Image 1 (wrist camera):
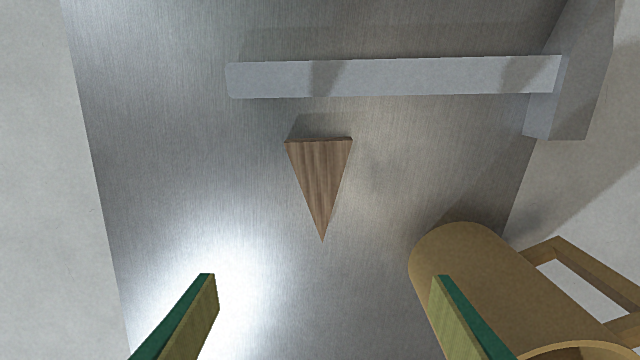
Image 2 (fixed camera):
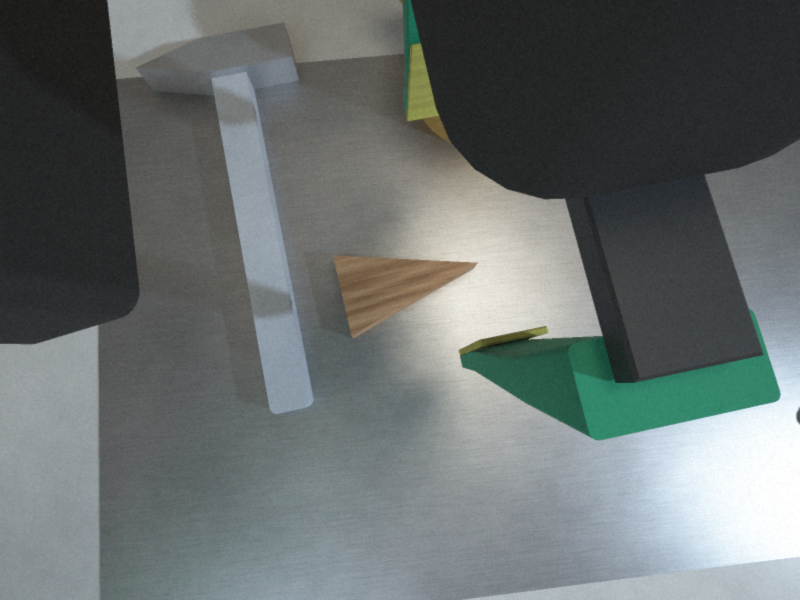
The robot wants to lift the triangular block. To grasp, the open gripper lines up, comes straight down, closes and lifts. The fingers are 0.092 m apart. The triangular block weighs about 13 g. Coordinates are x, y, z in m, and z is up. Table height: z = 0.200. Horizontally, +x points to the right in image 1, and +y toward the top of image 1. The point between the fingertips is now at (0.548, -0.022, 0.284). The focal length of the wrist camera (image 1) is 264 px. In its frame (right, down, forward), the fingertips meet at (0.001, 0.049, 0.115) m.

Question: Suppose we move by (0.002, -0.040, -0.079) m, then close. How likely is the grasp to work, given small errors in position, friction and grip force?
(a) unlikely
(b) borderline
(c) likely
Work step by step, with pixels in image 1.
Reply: Open fingertips: (265, 258) and (385, 259)
Their height above the table: 0.006 m
Way in: clear.
Between the pads: nothing. They close 0.009 m to the side of it.
Answer: a
